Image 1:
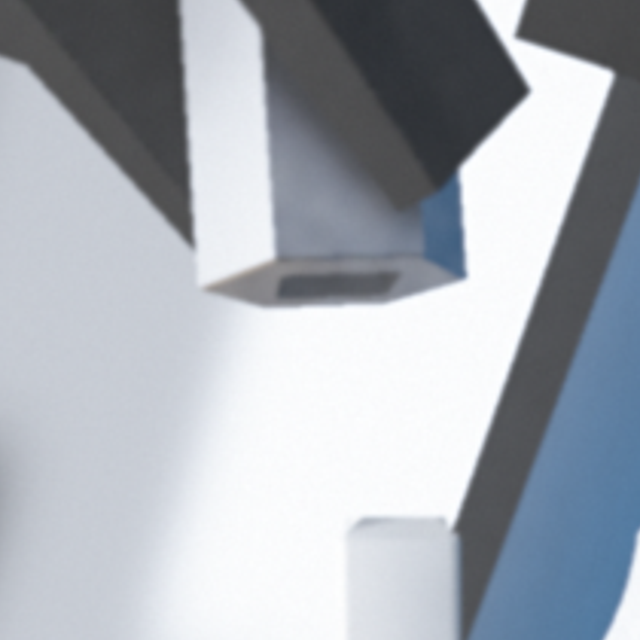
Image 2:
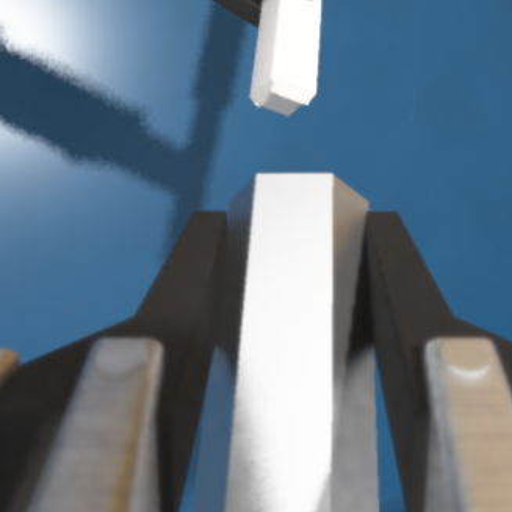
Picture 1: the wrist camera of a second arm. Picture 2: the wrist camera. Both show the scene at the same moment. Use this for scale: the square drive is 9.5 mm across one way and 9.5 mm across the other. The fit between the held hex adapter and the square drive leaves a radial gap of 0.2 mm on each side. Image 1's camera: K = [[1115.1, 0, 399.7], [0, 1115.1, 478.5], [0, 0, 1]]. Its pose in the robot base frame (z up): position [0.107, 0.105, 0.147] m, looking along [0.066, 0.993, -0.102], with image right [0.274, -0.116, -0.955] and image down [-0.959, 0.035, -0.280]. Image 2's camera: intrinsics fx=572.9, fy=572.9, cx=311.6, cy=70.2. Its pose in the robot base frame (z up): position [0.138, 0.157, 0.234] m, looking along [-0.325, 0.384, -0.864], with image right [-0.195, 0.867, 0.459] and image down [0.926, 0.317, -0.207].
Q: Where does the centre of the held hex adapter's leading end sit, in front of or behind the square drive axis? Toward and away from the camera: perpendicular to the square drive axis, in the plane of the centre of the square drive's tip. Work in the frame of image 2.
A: in front
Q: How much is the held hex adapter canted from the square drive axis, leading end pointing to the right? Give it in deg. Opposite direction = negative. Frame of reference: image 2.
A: -1
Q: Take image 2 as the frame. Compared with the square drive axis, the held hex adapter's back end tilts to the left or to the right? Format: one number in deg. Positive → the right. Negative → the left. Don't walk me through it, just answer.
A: 1
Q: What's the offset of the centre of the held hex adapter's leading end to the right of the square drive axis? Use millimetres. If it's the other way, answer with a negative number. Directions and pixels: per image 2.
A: 4.4
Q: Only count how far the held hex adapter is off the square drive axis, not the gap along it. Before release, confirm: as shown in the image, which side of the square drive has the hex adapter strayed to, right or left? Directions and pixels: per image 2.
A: Right
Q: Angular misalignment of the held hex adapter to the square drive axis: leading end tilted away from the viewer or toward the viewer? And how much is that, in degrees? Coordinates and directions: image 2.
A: 3° away
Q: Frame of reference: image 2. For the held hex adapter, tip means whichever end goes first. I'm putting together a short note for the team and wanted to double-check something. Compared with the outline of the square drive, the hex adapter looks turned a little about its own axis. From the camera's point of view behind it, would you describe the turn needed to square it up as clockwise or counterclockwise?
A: Clockwise
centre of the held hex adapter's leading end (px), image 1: (336, 286)
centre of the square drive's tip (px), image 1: (395, 515)
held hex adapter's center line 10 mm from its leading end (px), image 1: (329, 168)
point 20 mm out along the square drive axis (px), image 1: (392, 271)
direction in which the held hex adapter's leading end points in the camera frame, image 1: [0.07, 1.00, -0.03]
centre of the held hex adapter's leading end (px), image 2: (298, 199)
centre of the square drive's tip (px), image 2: (281, 104)
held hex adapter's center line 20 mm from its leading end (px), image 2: (292, 330)
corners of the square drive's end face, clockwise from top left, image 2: (253, 106), (273, 89), (310, 102), (288, 119)
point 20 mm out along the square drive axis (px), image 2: (271, 207)
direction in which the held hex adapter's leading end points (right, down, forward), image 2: [0.03, -0.80, 0.60]
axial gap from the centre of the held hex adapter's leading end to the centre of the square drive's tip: 19.3 mm
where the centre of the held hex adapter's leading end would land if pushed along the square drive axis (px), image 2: (305, 99)
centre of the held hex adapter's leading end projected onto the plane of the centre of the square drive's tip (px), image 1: (339, 516)
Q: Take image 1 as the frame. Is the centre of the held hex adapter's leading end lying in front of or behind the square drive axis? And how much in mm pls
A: 2.4 mm behind
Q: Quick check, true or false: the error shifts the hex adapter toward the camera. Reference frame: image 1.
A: False
